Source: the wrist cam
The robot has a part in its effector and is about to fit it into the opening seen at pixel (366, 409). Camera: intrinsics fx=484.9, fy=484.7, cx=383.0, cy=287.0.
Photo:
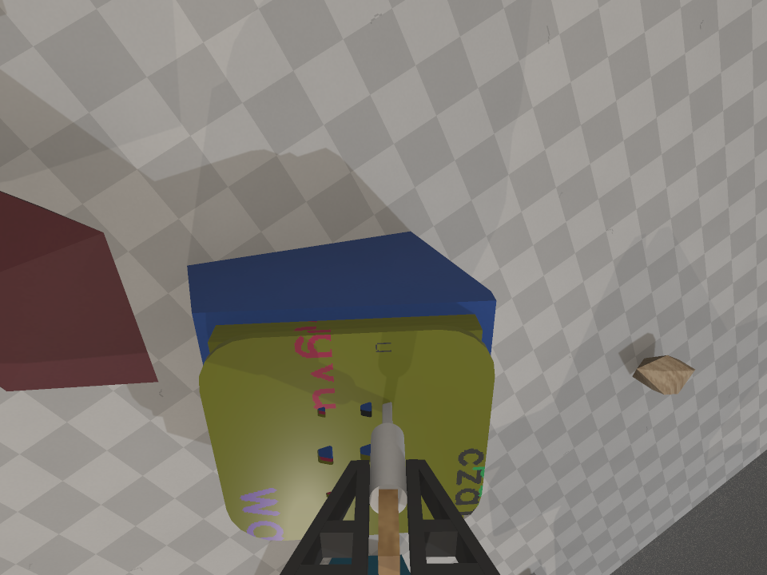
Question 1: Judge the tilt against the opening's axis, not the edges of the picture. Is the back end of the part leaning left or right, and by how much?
Left, 4°
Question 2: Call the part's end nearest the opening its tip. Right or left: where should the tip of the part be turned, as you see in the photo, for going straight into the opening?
left
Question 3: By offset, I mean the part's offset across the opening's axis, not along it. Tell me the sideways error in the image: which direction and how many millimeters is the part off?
Right, 5.3 mm
